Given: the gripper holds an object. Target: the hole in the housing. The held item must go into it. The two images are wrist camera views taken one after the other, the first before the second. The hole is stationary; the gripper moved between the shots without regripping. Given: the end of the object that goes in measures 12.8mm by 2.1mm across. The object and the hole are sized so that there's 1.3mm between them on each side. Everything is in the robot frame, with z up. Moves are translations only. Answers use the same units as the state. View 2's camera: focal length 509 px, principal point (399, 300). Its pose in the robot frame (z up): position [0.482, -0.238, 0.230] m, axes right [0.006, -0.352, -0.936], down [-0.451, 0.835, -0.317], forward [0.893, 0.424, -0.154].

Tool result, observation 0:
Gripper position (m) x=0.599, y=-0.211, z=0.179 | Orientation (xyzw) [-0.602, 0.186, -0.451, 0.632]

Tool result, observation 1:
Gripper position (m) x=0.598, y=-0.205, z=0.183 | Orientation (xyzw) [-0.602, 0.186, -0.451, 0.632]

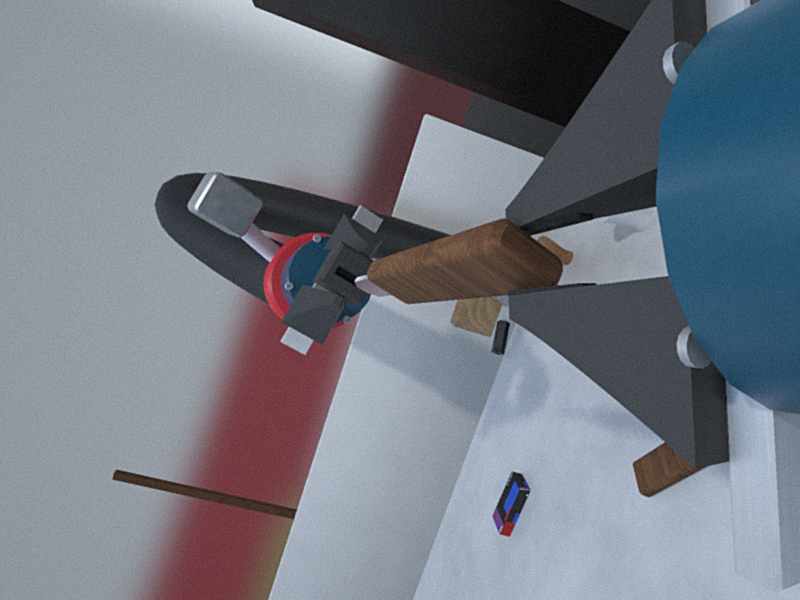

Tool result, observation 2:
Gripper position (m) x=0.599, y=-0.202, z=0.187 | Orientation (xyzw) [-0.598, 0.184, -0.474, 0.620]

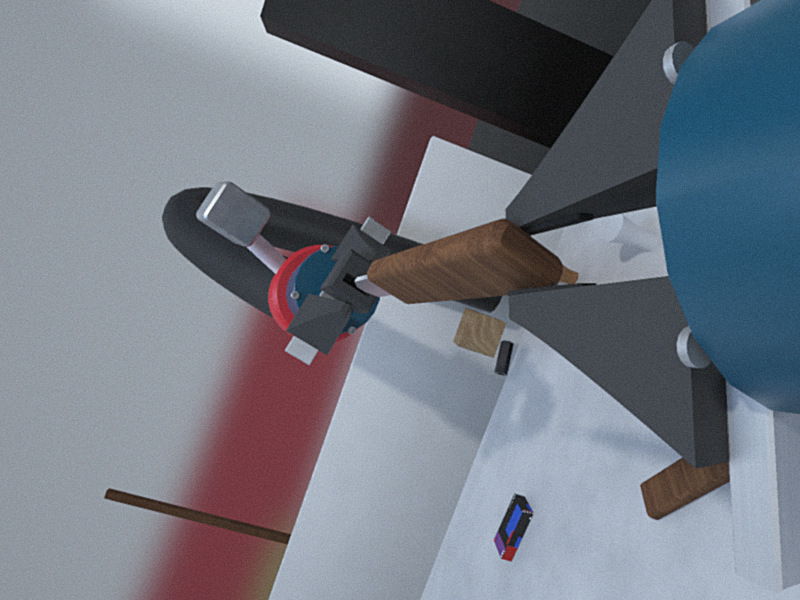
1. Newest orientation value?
[-0.598, 0.184, -0.474, 0.620]
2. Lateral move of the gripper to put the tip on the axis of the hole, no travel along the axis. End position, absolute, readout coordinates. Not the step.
x=0.601, y=-0.205, z=0.185
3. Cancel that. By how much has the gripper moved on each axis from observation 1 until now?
x=0.001, y=0.003, z=0.004
